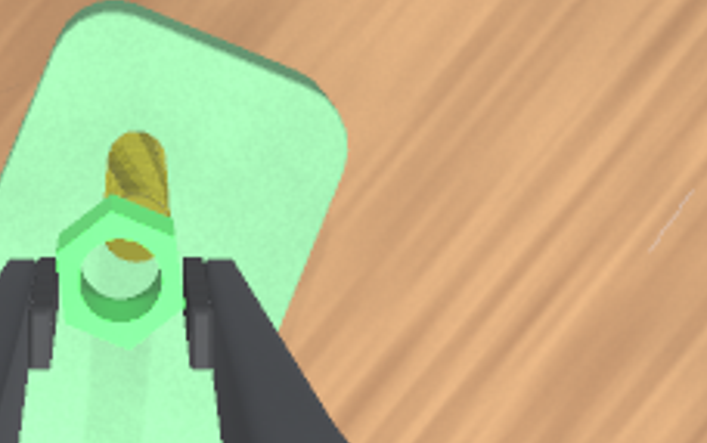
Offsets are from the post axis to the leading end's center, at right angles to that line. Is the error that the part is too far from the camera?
Yes

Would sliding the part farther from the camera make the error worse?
Yes

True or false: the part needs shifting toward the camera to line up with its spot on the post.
True

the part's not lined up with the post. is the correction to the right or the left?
to the right
